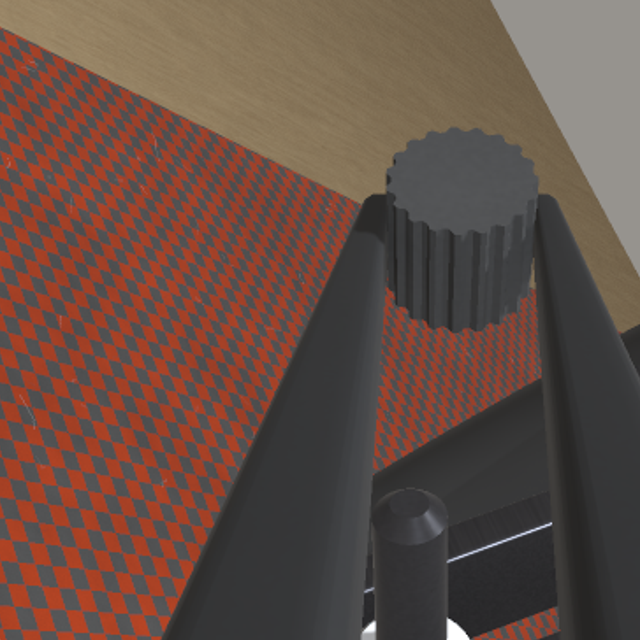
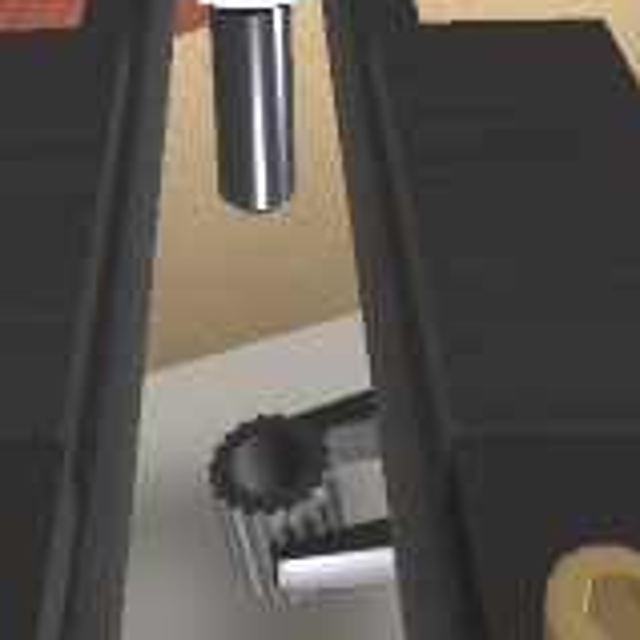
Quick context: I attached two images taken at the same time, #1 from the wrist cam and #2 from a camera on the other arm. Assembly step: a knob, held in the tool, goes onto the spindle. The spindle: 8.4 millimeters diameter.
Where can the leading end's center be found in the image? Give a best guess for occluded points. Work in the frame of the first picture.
(459, 278)

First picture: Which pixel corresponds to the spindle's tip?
(409, 503)

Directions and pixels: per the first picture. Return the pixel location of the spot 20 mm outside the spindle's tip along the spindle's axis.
(407, 366)

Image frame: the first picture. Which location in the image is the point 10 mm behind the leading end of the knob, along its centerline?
(461, 207)

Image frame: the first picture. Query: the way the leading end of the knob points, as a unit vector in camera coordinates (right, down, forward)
[-0.02, 0.69, 0.72]

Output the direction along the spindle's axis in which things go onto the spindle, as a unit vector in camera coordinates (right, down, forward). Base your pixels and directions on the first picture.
[-0.01, 0.80, 0.60]

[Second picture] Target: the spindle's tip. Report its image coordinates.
(257, 203)

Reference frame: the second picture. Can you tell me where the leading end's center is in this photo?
(269, 461)

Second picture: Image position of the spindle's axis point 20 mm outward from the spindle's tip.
(262, 354)

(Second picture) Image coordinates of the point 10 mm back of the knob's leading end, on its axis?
(285, 524)

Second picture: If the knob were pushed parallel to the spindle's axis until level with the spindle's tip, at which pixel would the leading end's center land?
(261, 231)

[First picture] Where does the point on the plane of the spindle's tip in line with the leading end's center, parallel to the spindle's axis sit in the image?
(456, 494)

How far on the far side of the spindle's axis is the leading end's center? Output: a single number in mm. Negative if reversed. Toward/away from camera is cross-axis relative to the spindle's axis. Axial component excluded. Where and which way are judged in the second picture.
-5.3

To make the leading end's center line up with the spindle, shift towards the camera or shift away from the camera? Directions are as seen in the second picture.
away

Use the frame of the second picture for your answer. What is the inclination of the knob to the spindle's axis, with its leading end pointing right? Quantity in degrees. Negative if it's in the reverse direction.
-9

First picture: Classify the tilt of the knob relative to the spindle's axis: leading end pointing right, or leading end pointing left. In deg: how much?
left, 1°
